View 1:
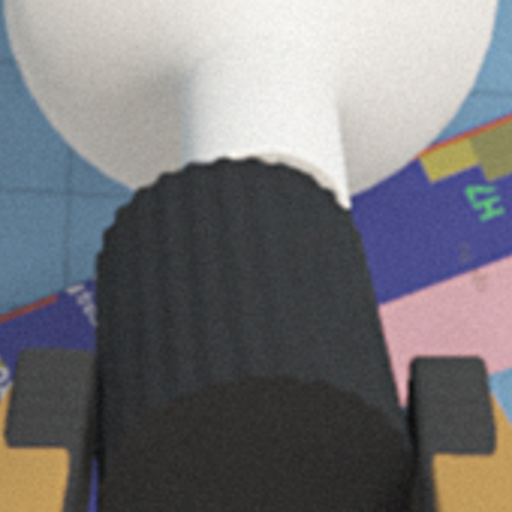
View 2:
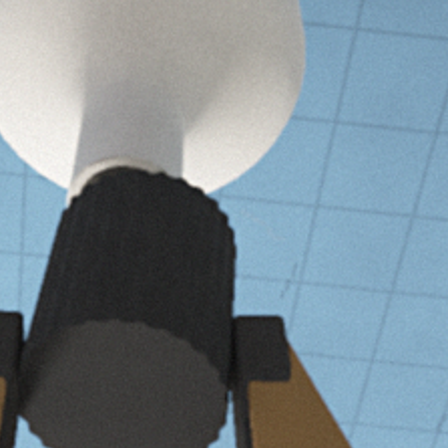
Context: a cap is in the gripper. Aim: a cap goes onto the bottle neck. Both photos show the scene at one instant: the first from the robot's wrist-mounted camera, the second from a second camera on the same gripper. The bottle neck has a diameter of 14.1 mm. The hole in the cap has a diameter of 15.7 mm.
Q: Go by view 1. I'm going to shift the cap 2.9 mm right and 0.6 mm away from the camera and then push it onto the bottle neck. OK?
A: No. Swing the cap's tail end 3 degrees left, pivoting on its leading end. Then make that move, and guide it straight on.
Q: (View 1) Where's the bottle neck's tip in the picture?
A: x=264, y=220
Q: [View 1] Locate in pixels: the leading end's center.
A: x=230, y=269
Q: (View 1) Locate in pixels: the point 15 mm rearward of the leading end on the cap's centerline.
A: x=245, y=394
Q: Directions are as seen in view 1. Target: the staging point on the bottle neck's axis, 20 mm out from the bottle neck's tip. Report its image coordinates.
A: x=274, y=378
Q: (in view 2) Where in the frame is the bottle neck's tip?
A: x=124, y=205
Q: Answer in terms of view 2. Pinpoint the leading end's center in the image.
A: x=146, y=245
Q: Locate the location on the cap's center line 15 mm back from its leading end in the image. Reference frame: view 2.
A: x=132, y=331
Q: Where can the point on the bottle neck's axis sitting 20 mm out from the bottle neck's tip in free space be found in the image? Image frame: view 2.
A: x=114, y=311
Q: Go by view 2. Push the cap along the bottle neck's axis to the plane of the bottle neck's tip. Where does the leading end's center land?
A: x=148, y=209
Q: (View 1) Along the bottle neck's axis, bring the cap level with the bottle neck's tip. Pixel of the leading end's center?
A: x=229, y=216
